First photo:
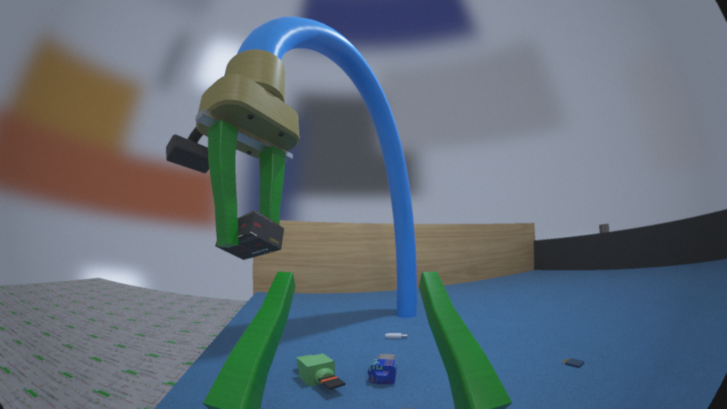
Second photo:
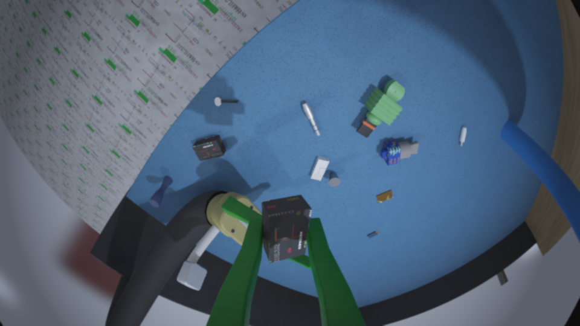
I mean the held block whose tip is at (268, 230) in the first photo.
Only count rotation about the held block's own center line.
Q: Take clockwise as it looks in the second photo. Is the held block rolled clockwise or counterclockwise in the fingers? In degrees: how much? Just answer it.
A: 20° counterclockwise
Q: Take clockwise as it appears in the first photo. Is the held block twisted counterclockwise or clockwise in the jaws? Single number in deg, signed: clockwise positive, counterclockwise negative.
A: 20
